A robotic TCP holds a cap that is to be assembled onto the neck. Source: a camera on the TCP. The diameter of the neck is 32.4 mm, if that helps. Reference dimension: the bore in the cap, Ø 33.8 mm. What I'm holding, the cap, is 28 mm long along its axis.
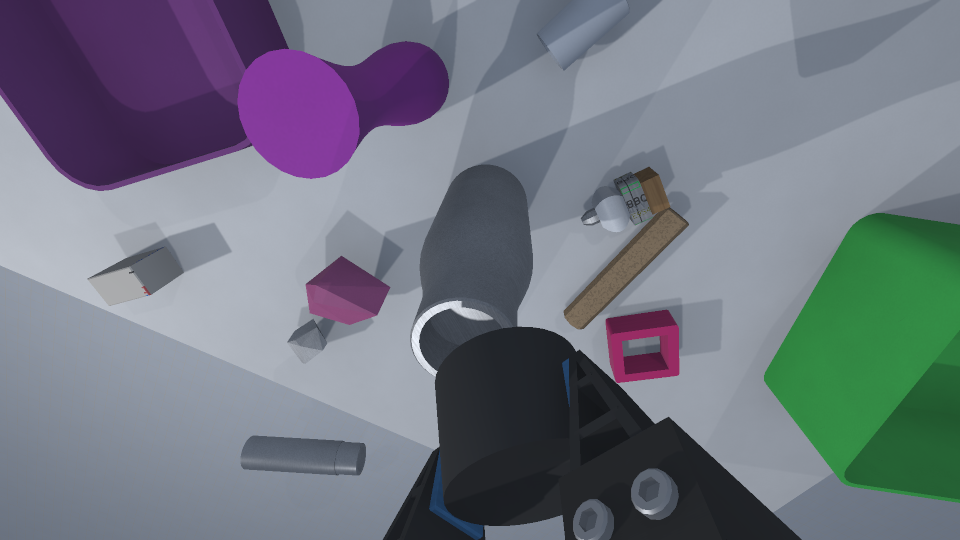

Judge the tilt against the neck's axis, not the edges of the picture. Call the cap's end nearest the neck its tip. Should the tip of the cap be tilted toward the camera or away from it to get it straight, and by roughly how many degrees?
Away from the camera, 10.8°

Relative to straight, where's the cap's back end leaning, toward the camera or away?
It's leaning away from the camera.

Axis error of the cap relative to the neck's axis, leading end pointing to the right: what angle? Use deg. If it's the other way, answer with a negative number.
-12.7

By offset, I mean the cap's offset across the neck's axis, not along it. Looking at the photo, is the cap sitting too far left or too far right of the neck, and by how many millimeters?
Too far right, 12.9 mm

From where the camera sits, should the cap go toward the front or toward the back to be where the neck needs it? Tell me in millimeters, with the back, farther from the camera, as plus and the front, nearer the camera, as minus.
+3.6 mm

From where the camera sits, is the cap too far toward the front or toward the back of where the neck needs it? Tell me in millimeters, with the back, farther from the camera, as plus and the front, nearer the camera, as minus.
-3.6 mm
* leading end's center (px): (507, 376)
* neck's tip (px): (463, 345)
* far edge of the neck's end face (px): (461, 384)
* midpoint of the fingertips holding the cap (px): (520, 421)
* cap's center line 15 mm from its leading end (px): (519, 429)
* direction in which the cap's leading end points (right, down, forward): [-0.14, -0.62, 0.77]
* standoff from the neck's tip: 15.8 mm
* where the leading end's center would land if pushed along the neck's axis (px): (507, 339)
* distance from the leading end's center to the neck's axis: 13.4 mm
